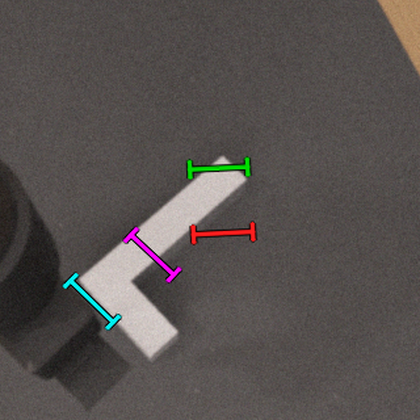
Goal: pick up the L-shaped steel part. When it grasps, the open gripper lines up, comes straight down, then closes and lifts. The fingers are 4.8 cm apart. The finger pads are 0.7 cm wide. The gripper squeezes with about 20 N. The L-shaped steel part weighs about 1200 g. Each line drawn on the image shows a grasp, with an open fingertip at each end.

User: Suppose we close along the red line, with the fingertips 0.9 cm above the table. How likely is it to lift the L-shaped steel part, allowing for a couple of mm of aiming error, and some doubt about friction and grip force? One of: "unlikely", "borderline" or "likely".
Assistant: unlikely
